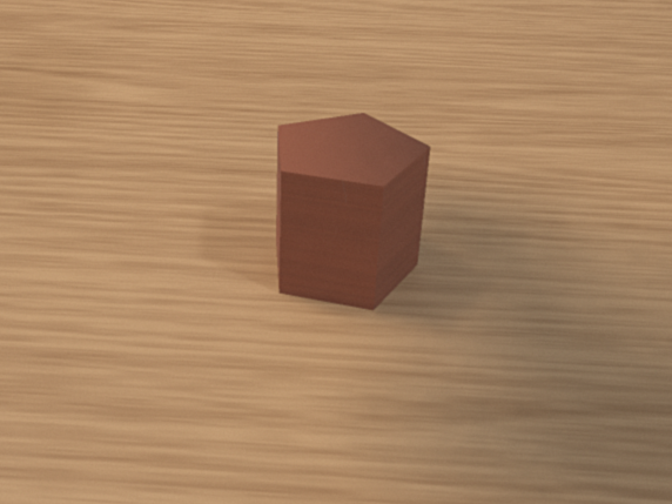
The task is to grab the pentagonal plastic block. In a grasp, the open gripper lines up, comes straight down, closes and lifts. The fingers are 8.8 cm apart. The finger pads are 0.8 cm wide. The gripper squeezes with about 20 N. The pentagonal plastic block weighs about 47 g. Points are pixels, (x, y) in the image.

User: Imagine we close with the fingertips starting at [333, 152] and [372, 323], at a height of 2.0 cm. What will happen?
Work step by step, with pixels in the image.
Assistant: Way in: clear.
The fingers overlap it by 2.0 cm from their tips.
Width at the pads: 4.2 cm
Once gripped, the pads press on it about 10° from head-on.
Weight: about 47 g
Center of mass: [343, 208], 0.1 cm horizontally from the middle of where it's gripped
The pads can hold that.
Answer: It's held firmly, and lifts cleanly.
